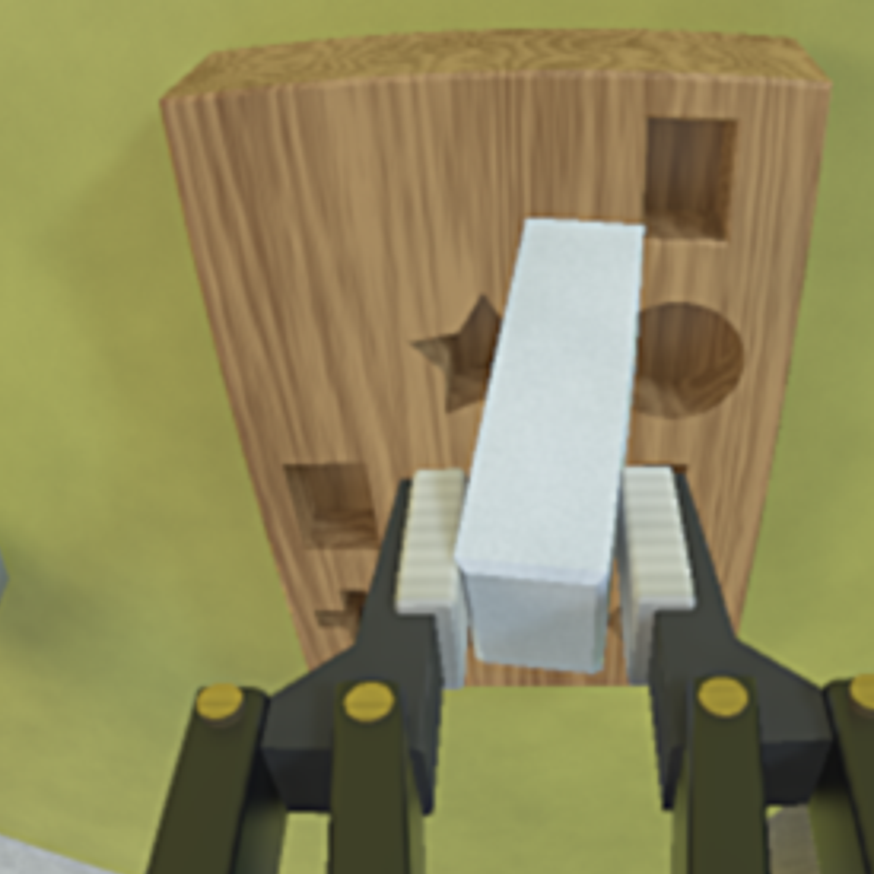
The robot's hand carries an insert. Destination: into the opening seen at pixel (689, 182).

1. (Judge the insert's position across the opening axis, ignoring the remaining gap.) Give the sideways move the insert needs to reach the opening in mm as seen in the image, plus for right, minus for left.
+20.8 mm
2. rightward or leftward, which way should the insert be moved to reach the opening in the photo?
rightward
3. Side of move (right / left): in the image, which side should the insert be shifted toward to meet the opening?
Right
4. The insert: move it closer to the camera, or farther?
Farther
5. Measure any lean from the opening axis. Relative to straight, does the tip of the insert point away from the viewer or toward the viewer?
toward
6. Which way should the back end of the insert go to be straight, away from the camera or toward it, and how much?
Toward the camera, 12.7 degrees.
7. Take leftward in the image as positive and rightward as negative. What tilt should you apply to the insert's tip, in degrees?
9.2°
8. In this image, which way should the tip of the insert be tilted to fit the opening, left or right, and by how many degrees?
Left, 9.2 degrees
